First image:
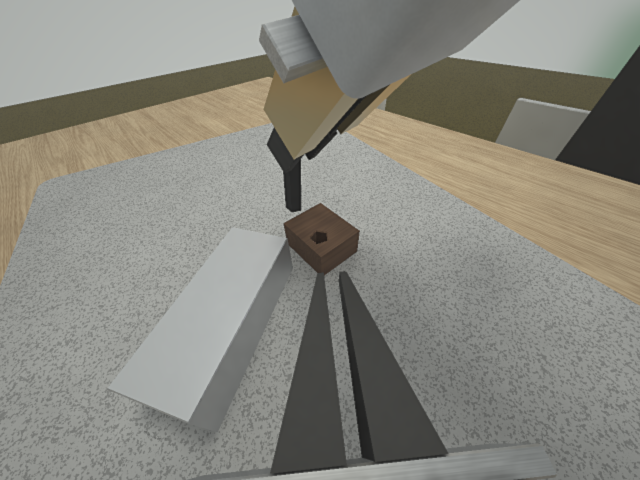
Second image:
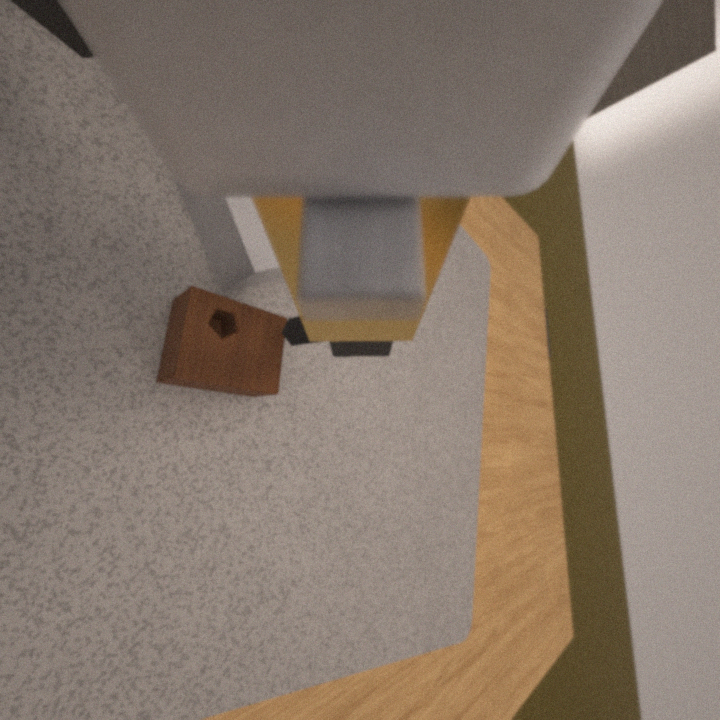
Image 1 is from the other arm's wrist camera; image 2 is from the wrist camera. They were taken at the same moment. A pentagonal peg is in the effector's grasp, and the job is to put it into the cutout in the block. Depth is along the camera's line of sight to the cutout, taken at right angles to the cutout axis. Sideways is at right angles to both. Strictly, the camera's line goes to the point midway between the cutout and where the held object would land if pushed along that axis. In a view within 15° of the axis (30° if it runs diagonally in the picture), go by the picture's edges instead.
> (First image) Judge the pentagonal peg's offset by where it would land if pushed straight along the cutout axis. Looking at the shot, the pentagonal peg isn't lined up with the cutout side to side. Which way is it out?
Left
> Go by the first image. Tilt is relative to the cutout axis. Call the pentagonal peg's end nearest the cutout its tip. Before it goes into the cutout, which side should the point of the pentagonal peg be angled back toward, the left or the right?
It should be angled back toward the right.
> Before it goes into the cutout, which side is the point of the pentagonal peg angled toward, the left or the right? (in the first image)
It's angled toward the left.
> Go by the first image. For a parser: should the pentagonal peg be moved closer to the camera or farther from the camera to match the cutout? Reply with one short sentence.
It should be moved closer to the camera.
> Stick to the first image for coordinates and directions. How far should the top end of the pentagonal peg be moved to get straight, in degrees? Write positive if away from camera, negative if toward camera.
-2°
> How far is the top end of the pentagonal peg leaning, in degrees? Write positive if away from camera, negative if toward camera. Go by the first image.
+2°
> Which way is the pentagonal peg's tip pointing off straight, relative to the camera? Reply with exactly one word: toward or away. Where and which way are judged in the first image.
toward
